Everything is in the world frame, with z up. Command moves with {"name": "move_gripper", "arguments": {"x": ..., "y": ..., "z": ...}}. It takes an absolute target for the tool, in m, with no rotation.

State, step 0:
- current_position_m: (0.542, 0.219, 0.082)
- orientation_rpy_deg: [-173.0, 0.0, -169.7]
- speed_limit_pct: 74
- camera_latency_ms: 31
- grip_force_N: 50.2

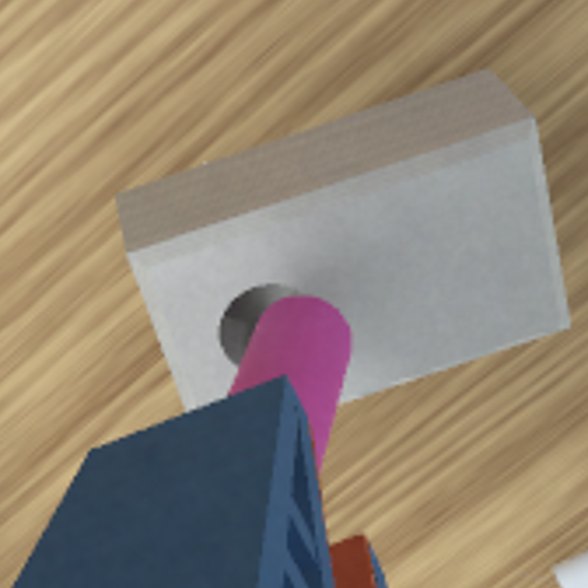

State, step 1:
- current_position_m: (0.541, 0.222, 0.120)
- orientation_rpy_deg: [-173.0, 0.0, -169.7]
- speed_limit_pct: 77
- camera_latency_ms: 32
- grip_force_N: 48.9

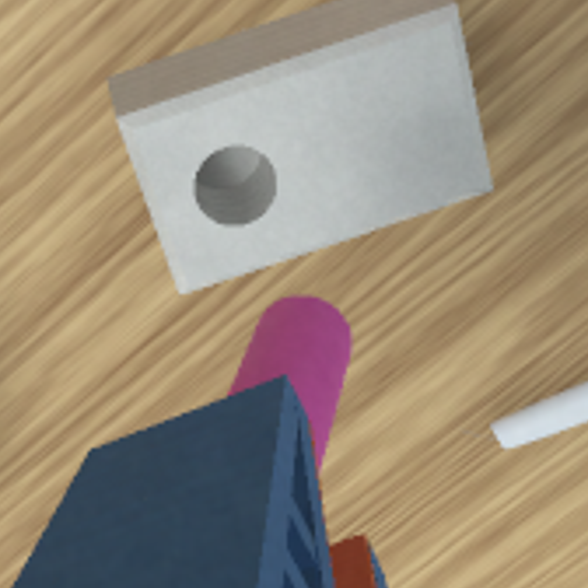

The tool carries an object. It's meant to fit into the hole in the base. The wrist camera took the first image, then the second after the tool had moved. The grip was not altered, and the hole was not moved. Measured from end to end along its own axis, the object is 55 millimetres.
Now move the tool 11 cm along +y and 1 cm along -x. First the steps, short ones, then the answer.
Now at (0.541, 0.222, 0.120)
Move by (-0.010, 0.110, 0.000)
x: 0.541 - 0.010 = 0.531
y: 0.222 + 0.110 = 0.332
z: 0.120 + 0.000 = 0.120
Answer: {"name": "move_gripper", "arguments": {"x": 0.531, "y": 0.332, "z": 0.120}}
